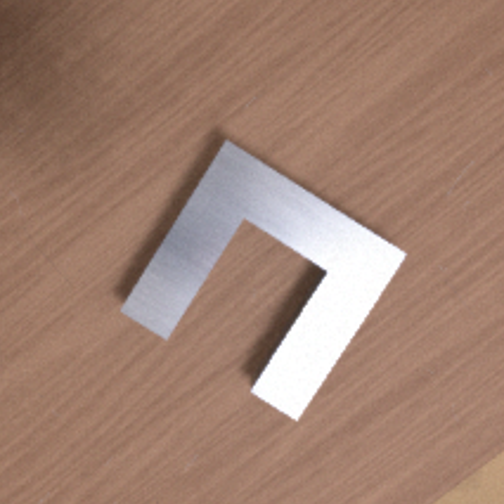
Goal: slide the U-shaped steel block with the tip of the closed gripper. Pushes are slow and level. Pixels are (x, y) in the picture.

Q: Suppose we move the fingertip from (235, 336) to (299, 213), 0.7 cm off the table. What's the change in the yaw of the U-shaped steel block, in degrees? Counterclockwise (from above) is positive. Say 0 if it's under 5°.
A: 0
